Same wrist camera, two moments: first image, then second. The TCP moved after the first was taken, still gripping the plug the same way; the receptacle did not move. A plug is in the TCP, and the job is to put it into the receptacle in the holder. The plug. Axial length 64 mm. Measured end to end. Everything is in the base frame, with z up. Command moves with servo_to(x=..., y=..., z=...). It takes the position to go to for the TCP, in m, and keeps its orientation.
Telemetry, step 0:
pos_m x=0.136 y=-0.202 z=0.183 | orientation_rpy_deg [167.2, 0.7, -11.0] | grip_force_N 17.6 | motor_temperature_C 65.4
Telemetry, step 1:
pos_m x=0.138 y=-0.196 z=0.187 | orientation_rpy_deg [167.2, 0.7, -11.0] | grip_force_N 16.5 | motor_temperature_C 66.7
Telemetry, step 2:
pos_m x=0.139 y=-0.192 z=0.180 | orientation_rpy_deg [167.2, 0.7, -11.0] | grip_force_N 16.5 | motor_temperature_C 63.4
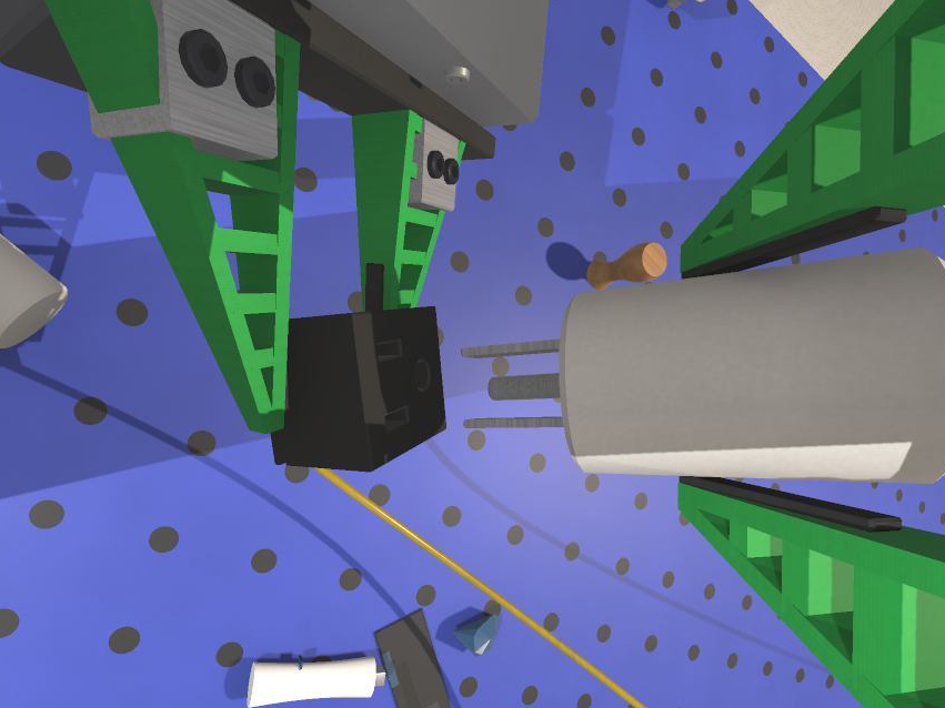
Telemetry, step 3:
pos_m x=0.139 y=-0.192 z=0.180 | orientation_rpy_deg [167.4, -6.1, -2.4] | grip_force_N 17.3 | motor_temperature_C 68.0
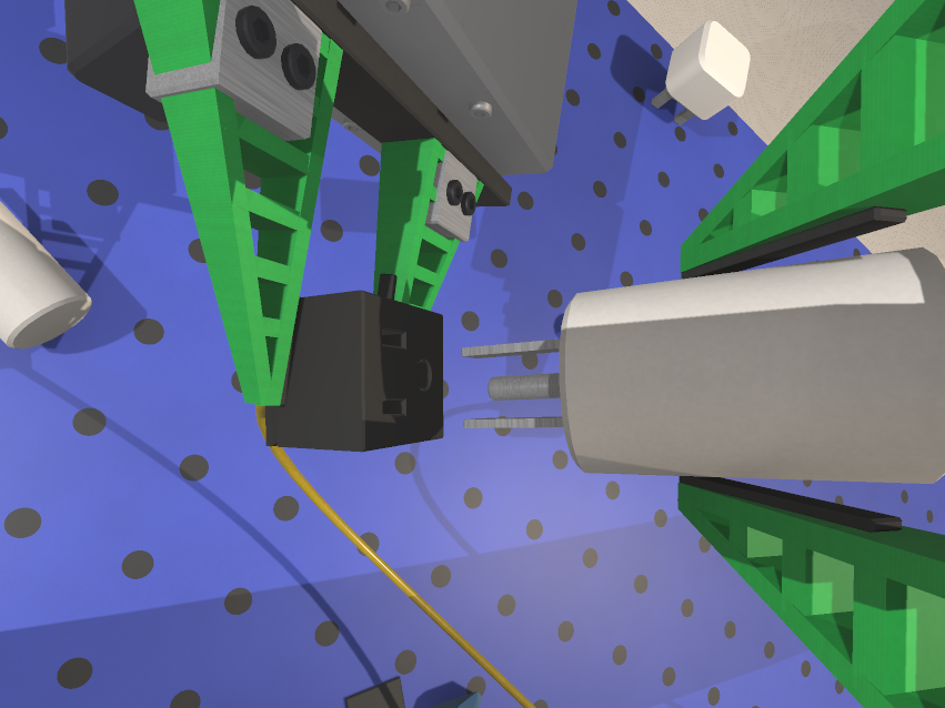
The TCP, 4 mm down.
servo_to(x=0.139, y=-0.192, z=0.176)

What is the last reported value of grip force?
17.3 N
